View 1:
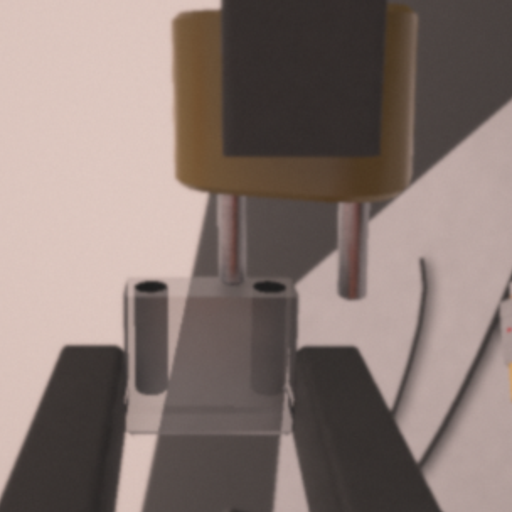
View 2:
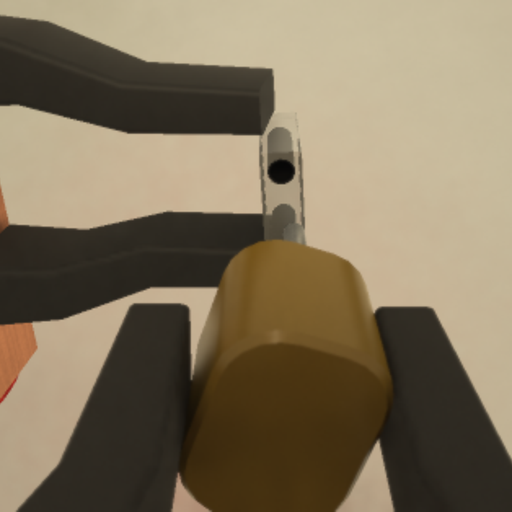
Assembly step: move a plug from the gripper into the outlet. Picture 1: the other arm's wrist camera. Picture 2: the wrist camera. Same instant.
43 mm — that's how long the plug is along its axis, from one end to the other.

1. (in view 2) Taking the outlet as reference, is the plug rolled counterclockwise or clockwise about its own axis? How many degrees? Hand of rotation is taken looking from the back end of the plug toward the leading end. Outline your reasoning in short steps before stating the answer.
Across its leading end, its midline runs from x=268, y=267 to x=288, y=272
Matched to the outlet, that would run from x=268, y=270 to x=288, y=269
So it's rolled about 22° clockwise
Answer: Clockwise, 22°

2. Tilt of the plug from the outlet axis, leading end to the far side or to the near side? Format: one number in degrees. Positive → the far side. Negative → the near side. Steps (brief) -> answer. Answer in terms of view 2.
Leading end at x=278, y=269
30 mm back along its center line: x=281, y=375
If it were straight, that would be at x=281, y=379
The difference has a component of 3.2 px to the near side
At about 4.98 px/mm, that's 3.2 / 4.98 = 0.6 mm
Its back end leans asin(0.6 / 30) = 1° that way, so its leading end points to the far side
Answer: 1

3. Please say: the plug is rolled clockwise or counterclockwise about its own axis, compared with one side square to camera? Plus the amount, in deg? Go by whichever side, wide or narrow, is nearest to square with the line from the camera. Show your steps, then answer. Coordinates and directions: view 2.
Across its leading end, its midline runs from x=268, y=267 to x=288, y=272
Square to the camera, that would run from x=268, y=270 to x=288, y=269
So it's rolled about 21° clockwise
Answer: Clockwise, 21°

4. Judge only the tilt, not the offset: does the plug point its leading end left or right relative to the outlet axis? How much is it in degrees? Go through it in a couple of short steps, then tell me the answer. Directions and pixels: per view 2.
Leading end at x=278, y=269
30 mm back along its center line: x=281, y=375
If it were straight, that would be at x=281, y=379
The difference has a component of 0.3 px right
At about 6.27 px/mm, that's 0.3 / 6.27 = 0.0 mm
Its back end leans asin(0.0 / 30) = 0° that way
Answer: 0°

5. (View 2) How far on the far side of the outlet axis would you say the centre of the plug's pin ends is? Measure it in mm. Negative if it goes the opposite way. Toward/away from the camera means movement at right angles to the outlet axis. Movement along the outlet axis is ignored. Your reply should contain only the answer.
12.5

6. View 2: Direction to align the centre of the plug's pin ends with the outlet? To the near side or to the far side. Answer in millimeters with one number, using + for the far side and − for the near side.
-12.5

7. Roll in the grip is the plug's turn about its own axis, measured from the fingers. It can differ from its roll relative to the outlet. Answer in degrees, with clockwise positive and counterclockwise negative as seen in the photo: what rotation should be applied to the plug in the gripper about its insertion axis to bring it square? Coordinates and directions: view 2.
-18°

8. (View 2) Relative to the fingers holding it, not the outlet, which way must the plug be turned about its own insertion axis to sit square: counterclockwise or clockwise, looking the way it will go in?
Counterclockwise

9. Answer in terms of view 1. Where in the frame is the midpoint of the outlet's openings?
x=210, y=286

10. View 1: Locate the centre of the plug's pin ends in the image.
x=289, y=288

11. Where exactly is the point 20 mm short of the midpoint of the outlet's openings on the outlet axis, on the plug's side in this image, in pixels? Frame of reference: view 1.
x=211, y=163

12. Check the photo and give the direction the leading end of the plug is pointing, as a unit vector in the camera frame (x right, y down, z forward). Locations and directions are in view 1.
[0.02, 0.99, 0.16]

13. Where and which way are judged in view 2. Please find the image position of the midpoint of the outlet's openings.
x=283, y=215

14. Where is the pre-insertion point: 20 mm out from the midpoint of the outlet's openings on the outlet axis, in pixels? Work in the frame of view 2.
x=286, y=273

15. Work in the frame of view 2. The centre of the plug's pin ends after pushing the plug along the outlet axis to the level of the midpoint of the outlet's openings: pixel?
x=278, y=268

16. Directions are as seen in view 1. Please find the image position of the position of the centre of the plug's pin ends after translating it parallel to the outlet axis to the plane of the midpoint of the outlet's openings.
x=289, y=291
